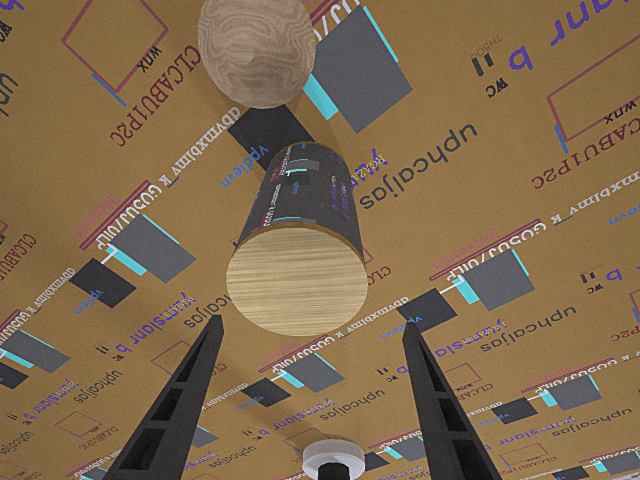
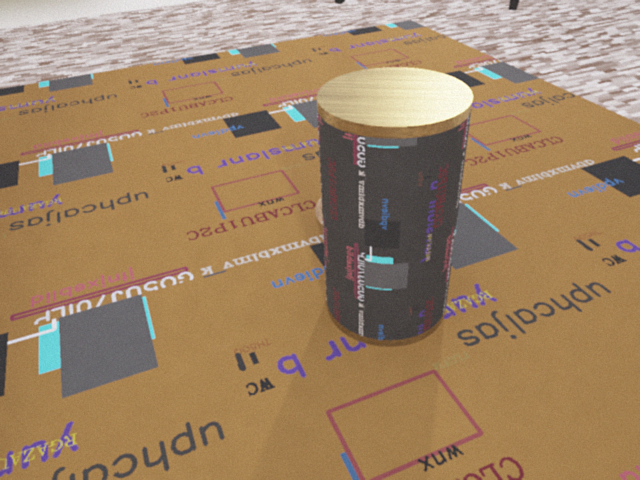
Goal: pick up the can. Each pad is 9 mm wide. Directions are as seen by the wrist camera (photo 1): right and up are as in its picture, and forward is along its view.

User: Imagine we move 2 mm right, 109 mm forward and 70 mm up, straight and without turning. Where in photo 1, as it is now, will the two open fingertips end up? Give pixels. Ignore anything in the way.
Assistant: (271, 182) and (367, 186)

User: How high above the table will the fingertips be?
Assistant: 26 mm

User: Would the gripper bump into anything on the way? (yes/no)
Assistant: yes

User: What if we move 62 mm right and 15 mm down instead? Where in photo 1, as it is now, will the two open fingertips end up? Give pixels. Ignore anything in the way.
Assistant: (392, 364) and (573, 371)

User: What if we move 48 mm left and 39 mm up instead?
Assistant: (91, 216) and (273, 224)
